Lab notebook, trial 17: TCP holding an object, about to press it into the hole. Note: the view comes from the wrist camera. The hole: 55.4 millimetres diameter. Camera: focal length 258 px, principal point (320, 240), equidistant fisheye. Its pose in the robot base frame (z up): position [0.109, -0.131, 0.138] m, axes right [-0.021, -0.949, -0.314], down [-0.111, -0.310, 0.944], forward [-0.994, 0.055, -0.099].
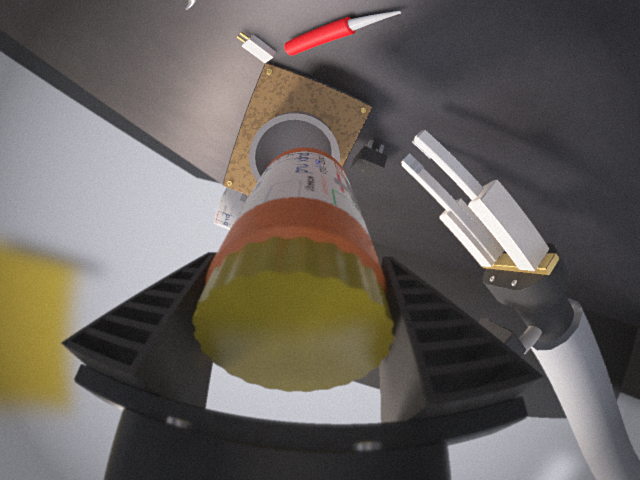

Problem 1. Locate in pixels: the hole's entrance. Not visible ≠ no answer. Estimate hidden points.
(293, 158)
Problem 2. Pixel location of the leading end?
(304, 189)
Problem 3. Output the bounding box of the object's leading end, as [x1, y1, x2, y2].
[265, 150, 344, 224]
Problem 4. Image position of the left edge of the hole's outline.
(255, 153)
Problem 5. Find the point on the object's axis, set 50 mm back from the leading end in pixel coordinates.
(301, 230)
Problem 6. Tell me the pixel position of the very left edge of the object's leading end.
(265, 183)
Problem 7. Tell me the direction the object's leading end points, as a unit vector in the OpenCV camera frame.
[-0.02, -0.52, 0.86]
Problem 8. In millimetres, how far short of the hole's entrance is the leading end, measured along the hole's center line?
Hard to tell from nearly end-on: roughly 22 to 42 mm. A look from the side would settle it.
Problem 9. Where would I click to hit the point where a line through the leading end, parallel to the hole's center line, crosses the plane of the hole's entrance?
(306, 172)
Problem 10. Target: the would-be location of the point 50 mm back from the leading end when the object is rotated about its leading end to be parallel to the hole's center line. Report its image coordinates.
(302, 231)
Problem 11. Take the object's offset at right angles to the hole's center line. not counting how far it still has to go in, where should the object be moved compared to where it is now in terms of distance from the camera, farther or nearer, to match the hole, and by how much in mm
nearer, 8.7 mm
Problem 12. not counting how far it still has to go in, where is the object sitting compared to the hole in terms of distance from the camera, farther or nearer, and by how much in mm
farther, 8.7 mm
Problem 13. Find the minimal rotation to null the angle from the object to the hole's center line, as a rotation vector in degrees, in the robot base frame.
[0, 0, -1]
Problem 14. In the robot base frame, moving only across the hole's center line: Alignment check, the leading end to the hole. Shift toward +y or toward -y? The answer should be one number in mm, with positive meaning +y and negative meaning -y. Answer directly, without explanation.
10.2
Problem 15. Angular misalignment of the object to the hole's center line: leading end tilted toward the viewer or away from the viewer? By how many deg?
0°
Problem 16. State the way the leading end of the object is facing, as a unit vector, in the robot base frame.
[-0.79, 0.23, -0.57]
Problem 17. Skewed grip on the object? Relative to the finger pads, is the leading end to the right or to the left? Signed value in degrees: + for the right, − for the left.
-4
